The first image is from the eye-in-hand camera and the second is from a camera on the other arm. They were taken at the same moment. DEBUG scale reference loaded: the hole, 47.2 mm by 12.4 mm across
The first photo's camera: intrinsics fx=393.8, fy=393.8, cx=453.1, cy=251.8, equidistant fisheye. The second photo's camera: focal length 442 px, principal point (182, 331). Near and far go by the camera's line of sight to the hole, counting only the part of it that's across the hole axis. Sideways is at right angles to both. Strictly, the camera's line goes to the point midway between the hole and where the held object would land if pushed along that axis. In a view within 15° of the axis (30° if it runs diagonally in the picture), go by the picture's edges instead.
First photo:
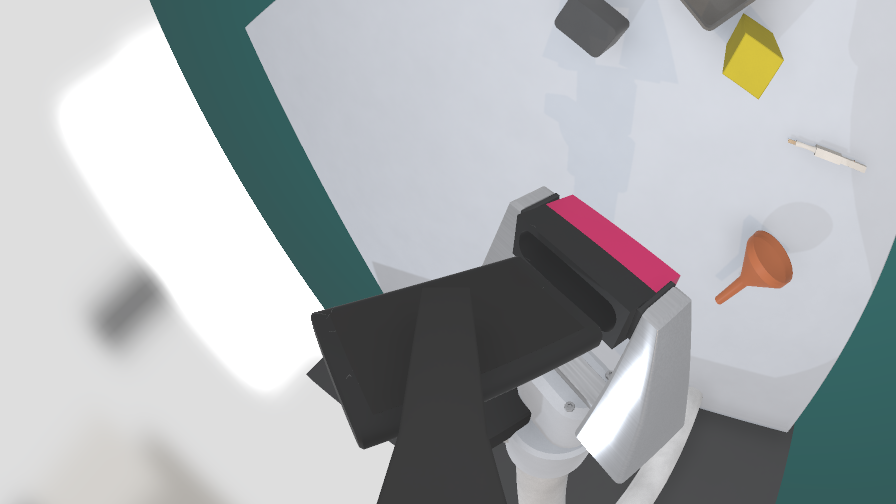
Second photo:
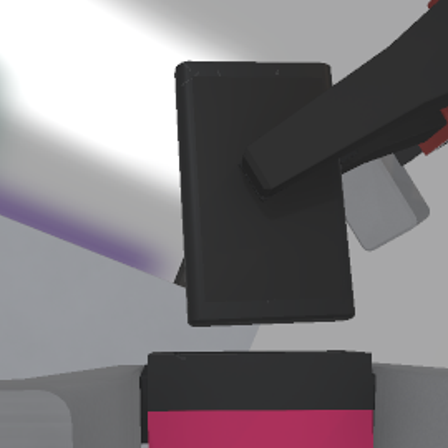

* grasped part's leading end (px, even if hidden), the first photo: (555, 297)
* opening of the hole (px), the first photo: (563, 278)
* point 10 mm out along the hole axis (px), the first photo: (540, 290)
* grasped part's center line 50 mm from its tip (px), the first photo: (404, 351)
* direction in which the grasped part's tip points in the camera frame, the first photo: [0.88, -0.22, 0.43]
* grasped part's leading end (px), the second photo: (271, 322)
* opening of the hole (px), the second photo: (253, 352)
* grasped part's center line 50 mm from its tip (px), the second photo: (257, 137)
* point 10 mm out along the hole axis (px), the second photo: (253, 313)
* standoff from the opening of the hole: 7.6 mm
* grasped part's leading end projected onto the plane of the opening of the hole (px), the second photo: (272, 352)
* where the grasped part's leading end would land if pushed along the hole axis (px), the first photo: (572, 288)
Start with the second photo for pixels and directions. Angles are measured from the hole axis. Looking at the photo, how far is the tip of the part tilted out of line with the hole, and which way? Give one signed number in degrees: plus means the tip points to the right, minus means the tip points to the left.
3.5°
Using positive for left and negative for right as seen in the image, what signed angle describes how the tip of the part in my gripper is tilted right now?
-3.5°
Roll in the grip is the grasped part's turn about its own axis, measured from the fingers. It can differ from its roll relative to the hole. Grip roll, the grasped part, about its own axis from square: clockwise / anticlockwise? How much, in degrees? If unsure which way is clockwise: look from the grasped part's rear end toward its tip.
anticlockwise, 5.4 deg
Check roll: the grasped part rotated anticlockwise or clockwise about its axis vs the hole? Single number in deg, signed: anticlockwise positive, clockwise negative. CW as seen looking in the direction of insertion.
+5.3
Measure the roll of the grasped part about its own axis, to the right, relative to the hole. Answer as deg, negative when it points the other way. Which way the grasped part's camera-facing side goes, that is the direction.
+5.3
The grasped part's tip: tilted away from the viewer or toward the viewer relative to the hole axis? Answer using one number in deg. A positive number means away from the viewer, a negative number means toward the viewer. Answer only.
-5.8
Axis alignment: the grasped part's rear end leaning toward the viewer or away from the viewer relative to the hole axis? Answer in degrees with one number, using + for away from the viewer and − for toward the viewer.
+5.8
